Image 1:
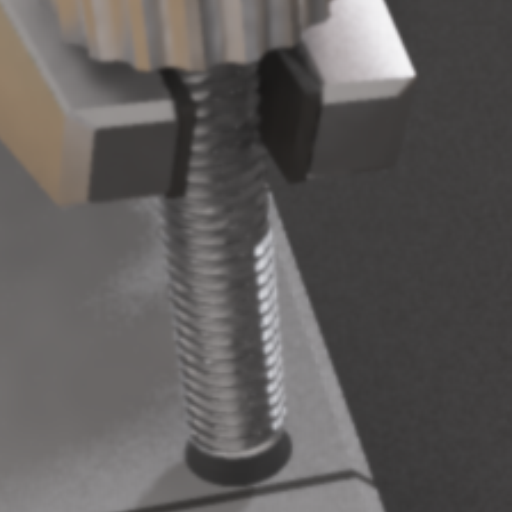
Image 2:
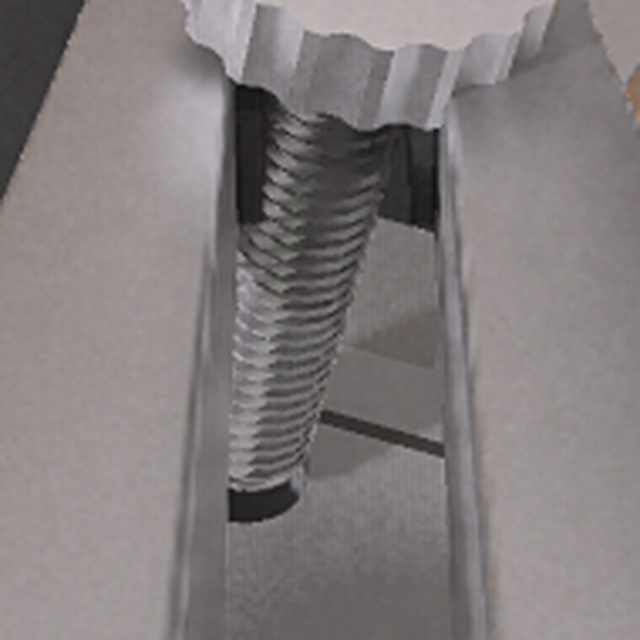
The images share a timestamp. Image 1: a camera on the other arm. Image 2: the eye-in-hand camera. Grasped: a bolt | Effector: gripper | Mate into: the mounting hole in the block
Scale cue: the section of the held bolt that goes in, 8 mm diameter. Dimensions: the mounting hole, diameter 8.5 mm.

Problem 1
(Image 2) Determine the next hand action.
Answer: It's lined up and straight, so push it straight in.
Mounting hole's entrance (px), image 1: [238, 449]
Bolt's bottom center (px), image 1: [236, 426]
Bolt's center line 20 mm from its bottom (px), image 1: [214, 213]
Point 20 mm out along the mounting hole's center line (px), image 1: [216, 242]
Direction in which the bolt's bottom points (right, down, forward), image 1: [0.02, 0.71, 0.71]
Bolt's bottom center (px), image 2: [244, 438]
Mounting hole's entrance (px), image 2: [239, 462]
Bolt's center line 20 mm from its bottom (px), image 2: [301, 218]
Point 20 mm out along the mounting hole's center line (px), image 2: [294, 247]
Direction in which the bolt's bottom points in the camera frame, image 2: [-0.18, 0.75, 0.64]
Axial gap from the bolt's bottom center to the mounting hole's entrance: 2.4 mm
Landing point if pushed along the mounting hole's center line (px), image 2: [238, 462]
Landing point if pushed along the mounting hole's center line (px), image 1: [238, 449]
